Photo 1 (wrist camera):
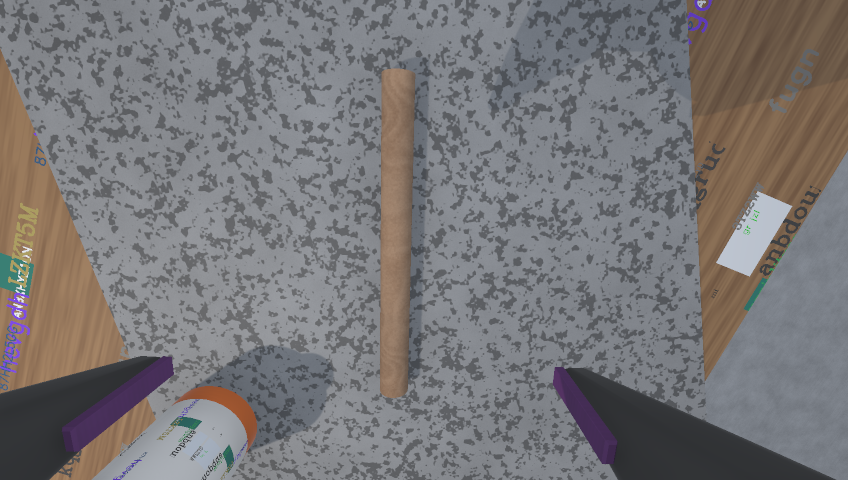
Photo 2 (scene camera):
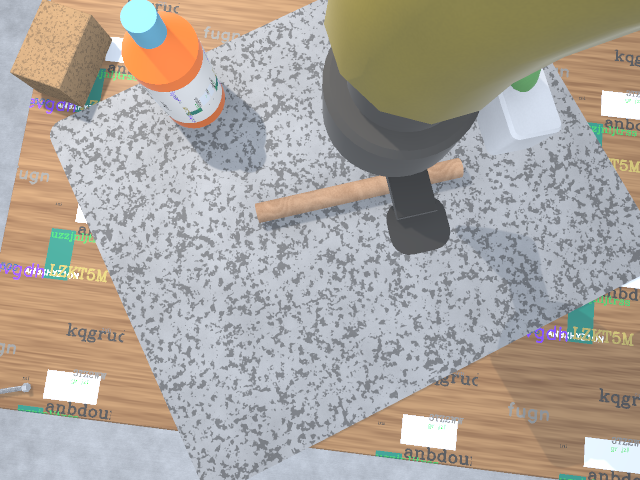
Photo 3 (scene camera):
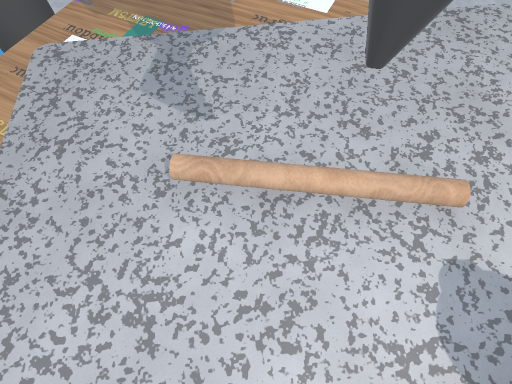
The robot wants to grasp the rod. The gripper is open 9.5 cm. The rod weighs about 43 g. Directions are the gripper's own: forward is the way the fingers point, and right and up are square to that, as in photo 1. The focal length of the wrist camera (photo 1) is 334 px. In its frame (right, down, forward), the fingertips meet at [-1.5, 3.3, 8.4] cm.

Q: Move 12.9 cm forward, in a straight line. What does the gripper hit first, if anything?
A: Nothing

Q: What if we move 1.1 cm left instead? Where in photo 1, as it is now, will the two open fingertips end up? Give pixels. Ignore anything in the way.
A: [130, 363] and [510, 373]

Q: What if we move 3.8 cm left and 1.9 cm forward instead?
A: [94, 326] and [407, 334]
